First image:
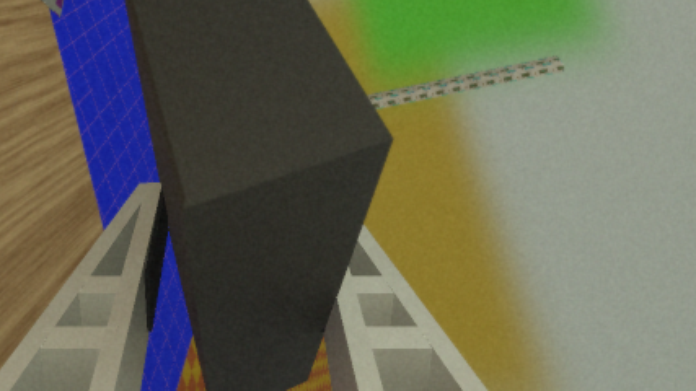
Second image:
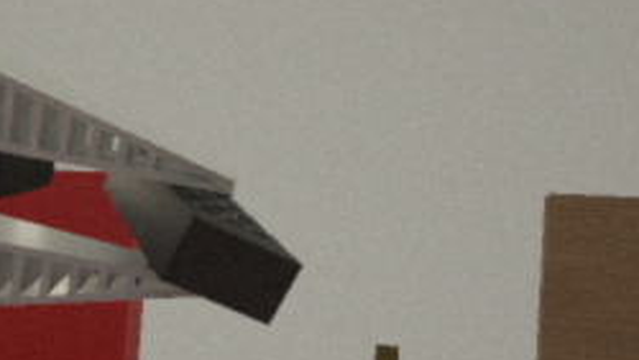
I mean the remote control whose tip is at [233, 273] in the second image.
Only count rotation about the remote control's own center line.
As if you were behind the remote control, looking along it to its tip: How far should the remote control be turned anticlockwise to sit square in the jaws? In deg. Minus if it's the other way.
-19

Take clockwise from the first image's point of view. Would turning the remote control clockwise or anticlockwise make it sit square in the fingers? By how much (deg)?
19° clockwise

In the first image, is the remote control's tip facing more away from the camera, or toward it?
away

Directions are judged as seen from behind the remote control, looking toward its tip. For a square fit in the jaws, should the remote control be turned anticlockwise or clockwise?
clockwise

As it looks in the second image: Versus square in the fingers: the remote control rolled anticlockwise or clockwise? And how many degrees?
19° clockwise
